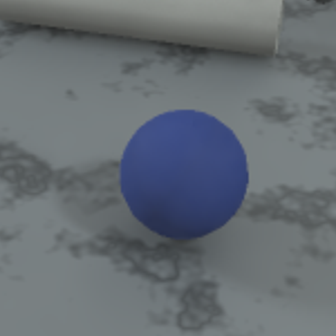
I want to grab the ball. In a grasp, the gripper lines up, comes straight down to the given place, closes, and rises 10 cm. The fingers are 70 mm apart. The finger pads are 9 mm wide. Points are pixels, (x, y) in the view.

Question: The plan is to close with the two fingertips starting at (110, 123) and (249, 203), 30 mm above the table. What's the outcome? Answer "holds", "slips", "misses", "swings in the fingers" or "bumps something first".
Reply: holds
